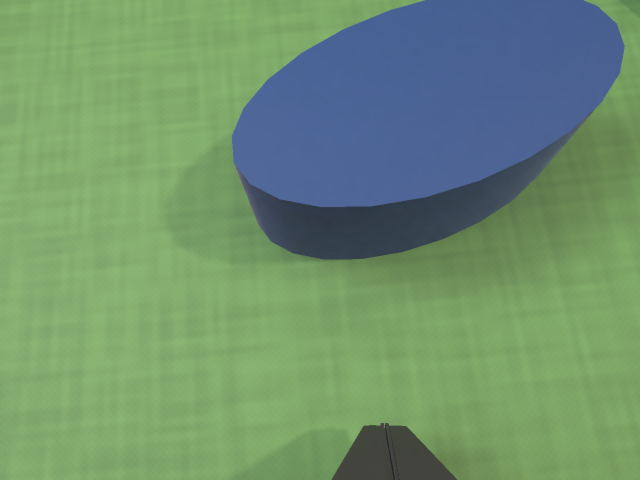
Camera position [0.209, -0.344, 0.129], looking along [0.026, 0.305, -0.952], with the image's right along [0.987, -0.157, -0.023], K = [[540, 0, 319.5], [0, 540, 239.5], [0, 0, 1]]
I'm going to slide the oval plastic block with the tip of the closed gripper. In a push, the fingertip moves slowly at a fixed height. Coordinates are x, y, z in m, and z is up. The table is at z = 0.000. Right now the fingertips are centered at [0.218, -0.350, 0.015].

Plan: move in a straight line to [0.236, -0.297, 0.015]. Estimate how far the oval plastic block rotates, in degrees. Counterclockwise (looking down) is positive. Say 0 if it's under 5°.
0

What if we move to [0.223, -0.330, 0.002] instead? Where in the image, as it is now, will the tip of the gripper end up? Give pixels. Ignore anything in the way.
[383, 344]
